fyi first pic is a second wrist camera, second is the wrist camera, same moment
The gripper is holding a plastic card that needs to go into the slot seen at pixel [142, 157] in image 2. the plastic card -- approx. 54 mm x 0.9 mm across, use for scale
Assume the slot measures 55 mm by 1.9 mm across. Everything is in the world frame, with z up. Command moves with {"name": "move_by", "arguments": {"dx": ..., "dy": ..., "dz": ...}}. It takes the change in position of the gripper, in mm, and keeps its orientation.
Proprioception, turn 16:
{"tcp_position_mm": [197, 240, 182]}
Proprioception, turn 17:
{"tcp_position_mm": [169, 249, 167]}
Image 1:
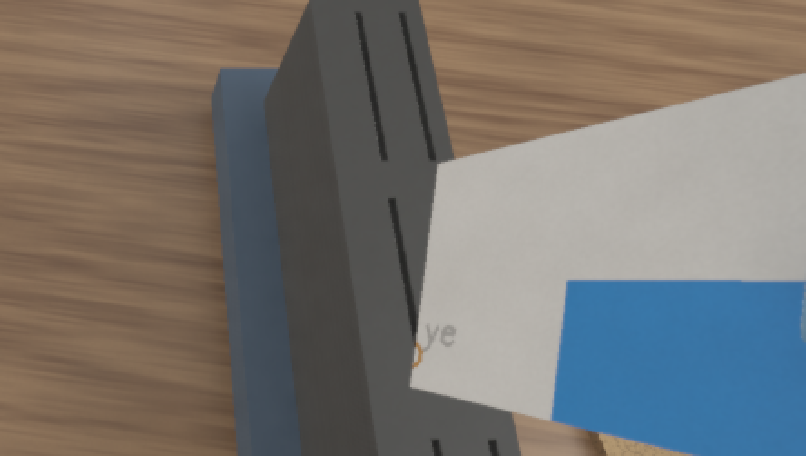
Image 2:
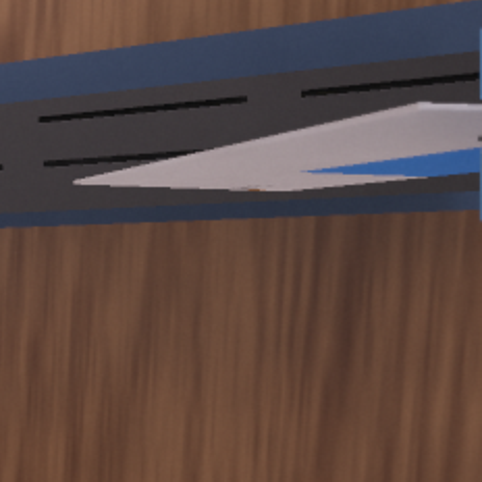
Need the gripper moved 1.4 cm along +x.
{"name": "move_by", "arguments": {"dx": 14, "dy": 0, "dz": 0}}
